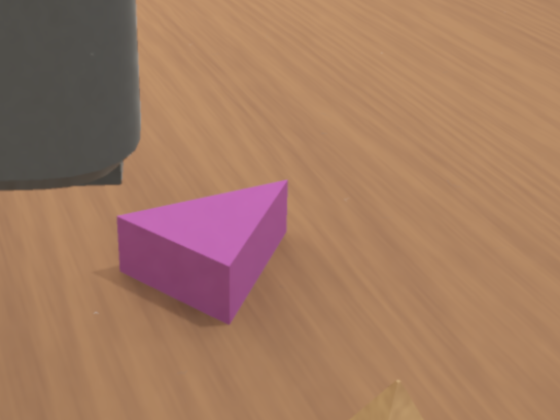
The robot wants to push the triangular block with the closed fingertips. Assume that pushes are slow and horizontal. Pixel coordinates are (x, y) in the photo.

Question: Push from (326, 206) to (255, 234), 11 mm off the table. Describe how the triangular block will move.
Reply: It slides, and turns counterclockwise by about 20° (seen from above).
